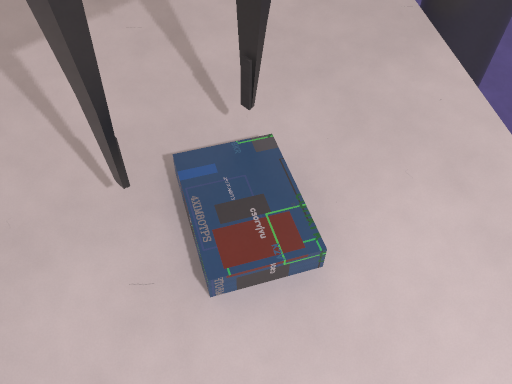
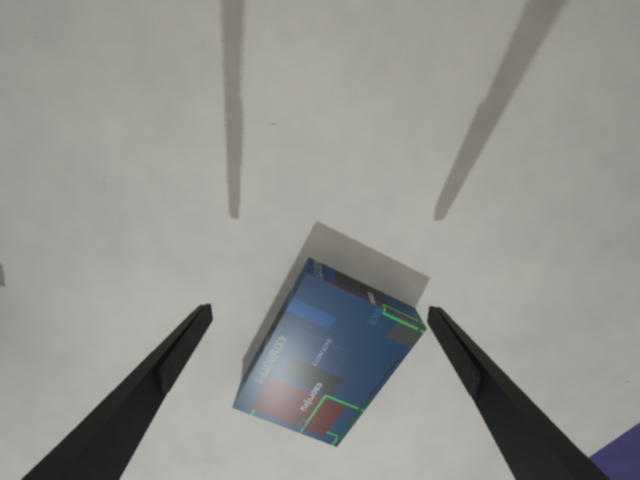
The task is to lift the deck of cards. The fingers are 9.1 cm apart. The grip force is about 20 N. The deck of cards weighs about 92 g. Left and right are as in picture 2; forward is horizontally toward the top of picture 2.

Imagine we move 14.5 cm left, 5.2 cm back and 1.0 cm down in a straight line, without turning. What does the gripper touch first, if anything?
Nothing
